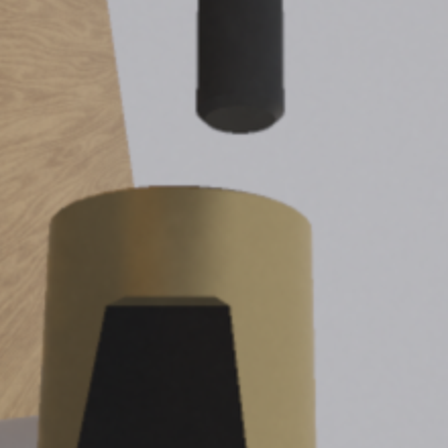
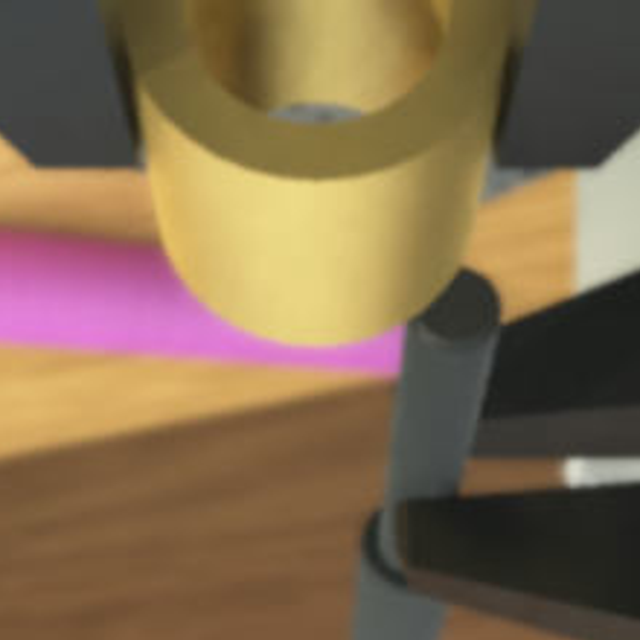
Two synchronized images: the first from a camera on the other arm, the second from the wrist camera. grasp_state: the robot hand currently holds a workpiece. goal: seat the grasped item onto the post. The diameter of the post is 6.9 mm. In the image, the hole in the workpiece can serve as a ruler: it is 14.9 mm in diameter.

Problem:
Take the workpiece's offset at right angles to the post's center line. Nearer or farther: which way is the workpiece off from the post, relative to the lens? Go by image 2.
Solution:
Farther
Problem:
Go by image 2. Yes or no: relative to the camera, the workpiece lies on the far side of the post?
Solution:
Yes
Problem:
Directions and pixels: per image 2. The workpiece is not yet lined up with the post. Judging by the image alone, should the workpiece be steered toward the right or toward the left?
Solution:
Toward the right
